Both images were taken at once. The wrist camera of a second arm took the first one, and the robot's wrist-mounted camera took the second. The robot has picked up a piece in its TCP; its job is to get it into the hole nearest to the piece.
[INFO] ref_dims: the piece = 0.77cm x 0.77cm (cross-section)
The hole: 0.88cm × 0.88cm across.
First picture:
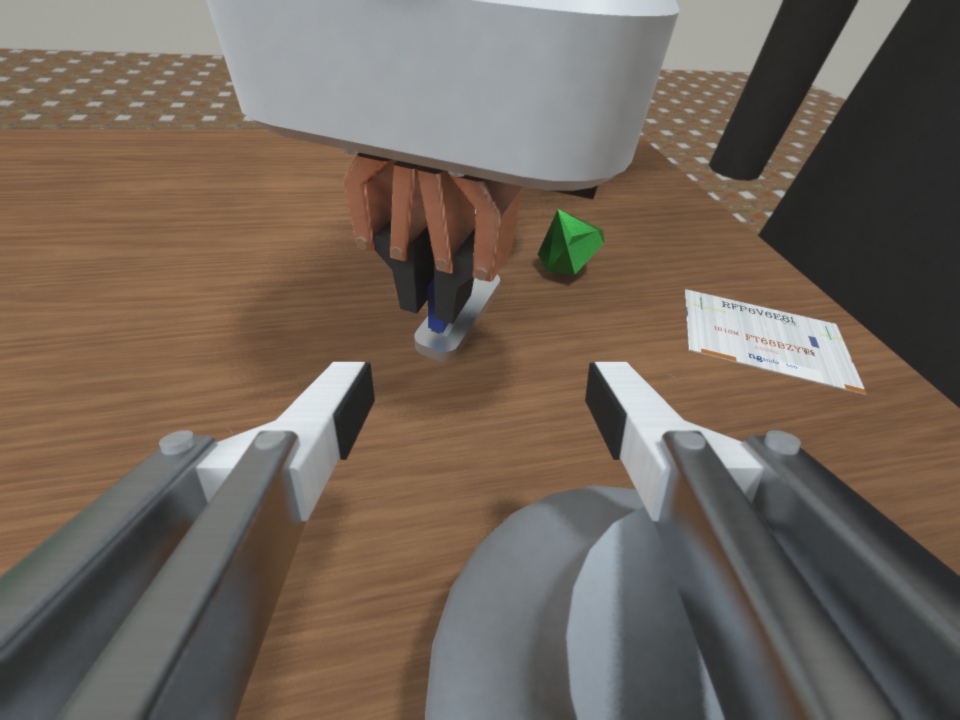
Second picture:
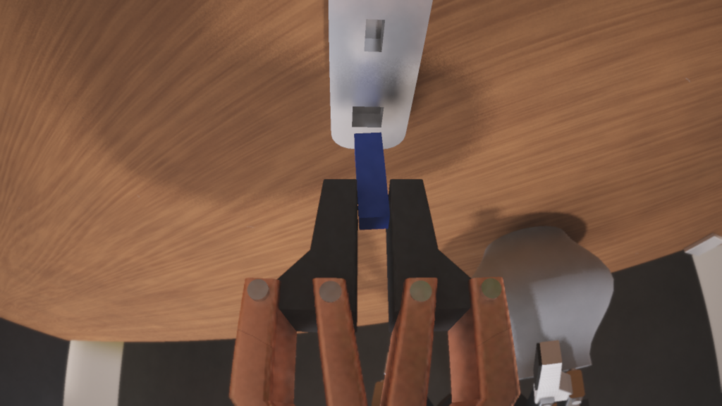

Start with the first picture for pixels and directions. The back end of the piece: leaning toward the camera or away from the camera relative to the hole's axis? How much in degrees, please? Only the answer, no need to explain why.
toward, 4 deg
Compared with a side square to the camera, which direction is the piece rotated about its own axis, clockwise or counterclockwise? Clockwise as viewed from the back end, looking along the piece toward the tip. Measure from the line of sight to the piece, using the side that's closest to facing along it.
clockwise
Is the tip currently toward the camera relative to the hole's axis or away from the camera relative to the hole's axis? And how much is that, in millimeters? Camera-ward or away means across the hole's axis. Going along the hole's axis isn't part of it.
toward, 3.7 mm
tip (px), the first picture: (438, 325)
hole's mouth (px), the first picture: (442, 328)
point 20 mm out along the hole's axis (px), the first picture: (442, 296)
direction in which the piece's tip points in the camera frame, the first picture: [-0.09, 0.61, 0.79]
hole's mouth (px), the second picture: (367, 117)
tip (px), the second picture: (367, 140)
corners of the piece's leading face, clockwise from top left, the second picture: (353, 133), (381, 132), (380, 148), (354, 149)
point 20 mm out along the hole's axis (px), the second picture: (369, 173)
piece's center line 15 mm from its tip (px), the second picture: (371, 185)
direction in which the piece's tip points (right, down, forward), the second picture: [-0.06, -0.89, 0.45]
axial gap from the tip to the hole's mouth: 5.6 mm
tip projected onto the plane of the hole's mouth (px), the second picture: (367, 126)
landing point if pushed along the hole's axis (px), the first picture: (438, 333)
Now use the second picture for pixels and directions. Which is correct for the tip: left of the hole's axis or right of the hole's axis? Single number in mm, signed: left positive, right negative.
0.2
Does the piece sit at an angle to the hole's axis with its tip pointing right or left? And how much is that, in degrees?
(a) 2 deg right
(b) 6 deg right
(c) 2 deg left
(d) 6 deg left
c
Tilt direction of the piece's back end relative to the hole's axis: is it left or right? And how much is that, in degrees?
right, 2 deg
